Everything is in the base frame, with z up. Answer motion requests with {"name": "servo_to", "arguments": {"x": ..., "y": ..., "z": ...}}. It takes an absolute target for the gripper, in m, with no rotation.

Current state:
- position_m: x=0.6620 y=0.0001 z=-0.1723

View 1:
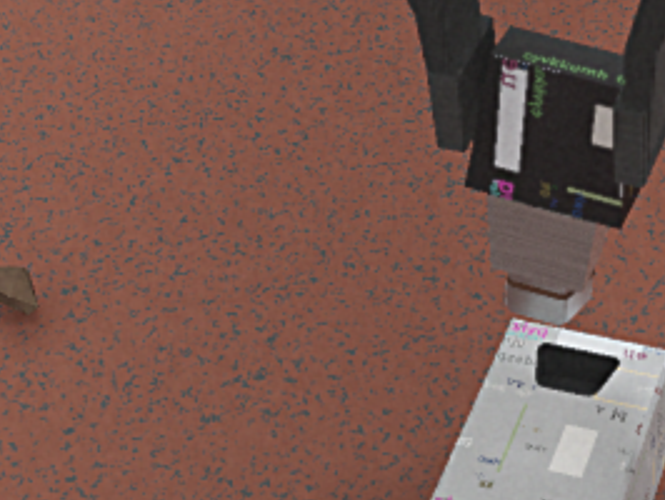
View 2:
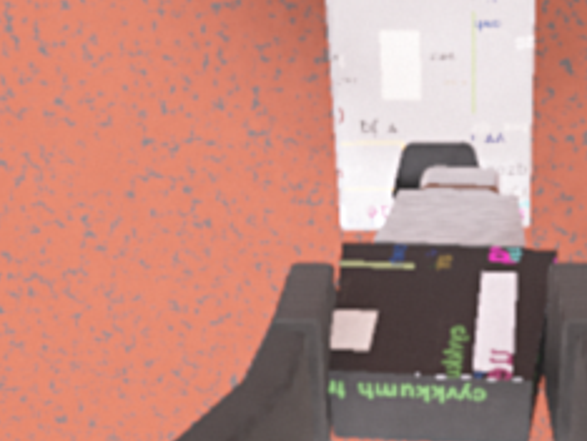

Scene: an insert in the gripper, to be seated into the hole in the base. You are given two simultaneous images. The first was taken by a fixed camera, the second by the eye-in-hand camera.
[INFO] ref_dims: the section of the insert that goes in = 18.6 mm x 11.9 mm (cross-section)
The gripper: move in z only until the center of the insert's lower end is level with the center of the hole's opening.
{"name": "servo_to", "arguments": {"x": 0.6620, "y": 0.0001, "z": -0.1975}}
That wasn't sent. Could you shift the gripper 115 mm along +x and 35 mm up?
{"name": "servo_to", "arguments": {"x": 0.7770, "y": 0.0001, "z": -0.1373}}
